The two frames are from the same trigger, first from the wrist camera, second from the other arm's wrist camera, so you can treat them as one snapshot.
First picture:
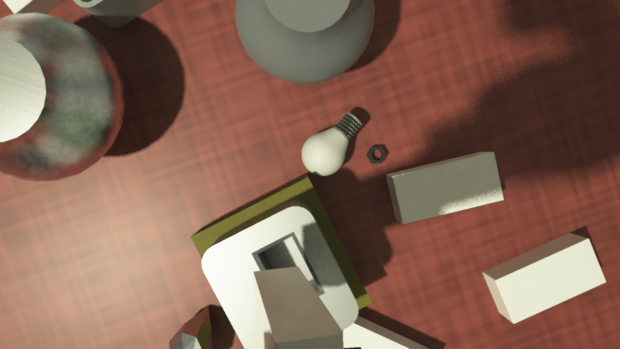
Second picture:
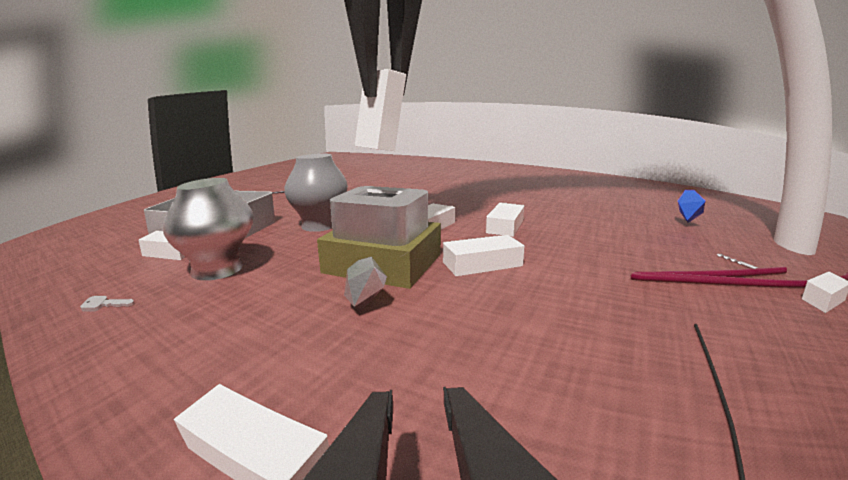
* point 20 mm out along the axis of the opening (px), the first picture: (287, 286)
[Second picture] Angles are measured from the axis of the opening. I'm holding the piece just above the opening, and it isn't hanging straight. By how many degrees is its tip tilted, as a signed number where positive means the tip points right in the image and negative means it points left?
-9°
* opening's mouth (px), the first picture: (288, 273)
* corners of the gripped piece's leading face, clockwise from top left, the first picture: (253, 271), (298, 266), (301, 335), (256, 342)
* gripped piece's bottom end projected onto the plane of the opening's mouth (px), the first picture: (280, 277)
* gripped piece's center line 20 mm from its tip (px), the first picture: (286, 326)
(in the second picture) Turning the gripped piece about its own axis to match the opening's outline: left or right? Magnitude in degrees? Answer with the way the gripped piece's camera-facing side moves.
right, 24°
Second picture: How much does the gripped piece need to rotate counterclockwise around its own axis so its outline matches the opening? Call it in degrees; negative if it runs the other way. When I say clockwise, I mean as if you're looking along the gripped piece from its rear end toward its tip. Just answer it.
24
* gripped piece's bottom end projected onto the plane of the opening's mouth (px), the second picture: (376, 194)
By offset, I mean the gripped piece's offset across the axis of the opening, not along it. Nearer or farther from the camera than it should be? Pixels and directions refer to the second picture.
nearer
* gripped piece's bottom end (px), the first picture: (277, 304)
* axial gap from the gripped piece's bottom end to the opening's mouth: 35.2 mm
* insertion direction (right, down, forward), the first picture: [-0.04, -0.05, 1.00]
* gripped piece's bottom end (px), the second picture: (374, 148)
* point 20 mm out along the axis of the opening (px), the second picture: (377, 167)
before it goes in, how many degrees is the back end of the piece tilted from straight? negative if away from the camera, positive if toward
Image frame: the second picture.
-5°
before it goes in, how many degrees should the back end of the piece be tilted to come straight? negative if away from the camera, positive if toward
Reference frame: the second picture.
+5°
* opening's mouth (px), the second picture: (378, 193)
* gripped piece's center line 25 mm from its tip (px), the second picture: (379, 115)
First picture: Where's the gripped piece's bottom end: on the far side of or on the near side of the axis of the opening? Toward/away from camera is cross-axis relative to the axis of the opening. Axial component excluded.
far side
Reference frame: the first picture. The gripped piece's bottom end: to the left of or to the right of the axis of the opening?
left
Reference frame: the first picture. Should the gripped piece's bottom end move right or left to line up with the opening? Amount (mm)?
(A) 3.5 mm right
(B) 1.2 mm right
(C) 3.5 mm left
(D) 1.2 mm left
A
